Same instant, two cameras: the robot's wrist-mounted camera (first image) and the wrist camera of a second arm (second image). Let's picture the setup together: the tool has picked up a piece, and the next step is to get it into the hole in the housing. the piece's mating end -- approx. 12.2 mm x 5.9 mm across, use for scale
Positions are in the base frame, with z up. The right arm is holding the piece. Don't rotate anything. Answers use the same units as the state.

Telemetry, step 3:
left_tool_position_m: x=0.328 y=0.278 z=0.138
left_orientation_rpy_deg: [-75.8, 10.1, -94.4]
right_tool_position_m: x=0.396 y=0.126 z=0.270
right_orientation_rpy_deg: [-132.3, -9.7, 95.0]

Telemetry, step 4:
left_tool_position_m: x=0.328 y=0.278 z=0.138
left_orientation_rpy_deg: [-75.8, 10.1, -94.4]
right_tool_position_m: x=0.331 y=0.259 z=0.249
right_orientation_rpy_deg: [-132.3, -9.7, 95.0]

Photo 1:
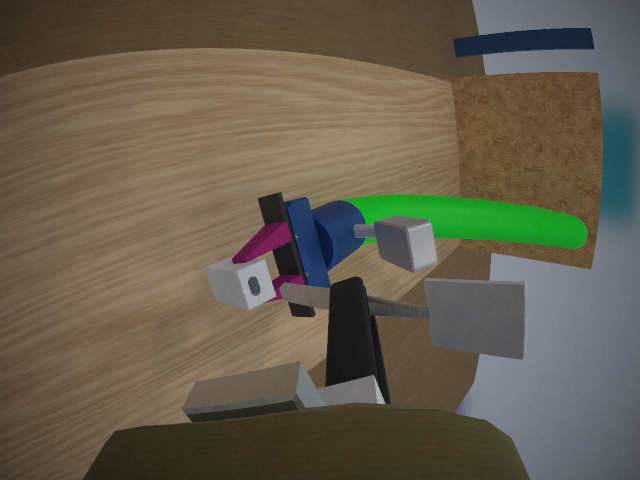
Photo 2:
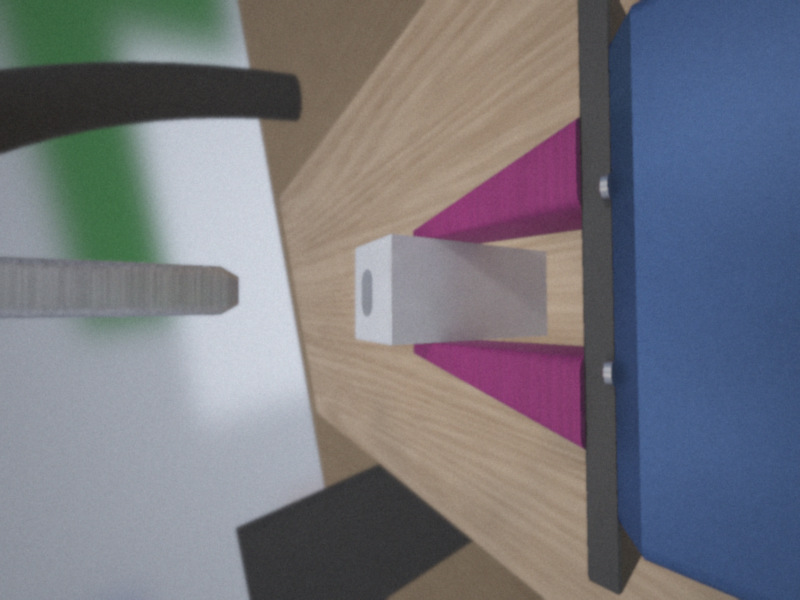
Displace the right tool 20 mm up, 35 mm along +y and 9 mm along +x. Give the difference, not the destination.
x=0.009 y=0.035 z=0.020
